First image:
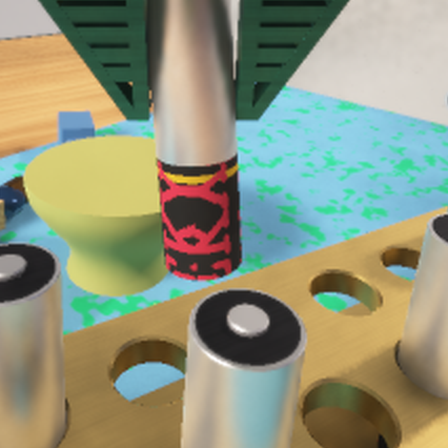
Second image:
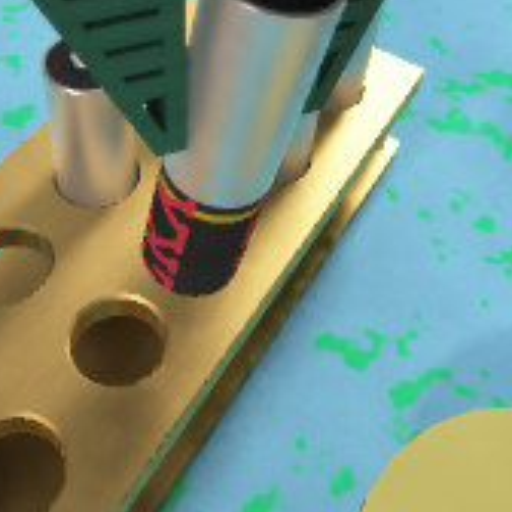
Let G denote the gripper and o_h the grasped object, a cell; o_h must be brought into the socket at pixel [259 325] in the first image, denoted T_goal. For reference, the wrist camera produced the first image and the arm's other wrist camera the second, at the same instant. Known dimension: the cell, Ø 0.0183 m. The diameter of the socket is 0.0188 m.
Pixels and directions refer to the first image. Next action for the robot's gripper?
Tilt the cell's back end 7° right and 3° to the near side, pivoting on its tip. Move the cell 15 mm right and 3 mm to the far side. Then guide it straight in.
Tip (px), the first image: (203, 260)
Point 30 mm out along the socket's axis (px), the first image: (272, 220)
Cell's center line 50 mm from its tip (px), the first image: (190, 50)
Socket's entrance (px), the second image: (117, 338)
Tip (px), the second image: (190, 253)
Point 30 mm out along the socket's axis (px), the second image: (112, 251)
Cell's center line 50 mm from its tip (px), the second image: (252, 57)
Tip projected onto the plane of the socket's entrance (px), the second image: (187, 306)
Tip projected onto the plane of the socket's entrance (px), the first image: (198, 325)
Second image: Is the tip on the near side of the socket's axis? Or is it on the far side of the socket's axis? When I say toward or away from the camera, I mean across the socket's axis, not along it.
Far side
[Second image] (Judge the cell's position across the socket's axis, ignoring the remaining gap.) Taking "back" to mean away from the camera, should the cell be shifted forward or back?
forward
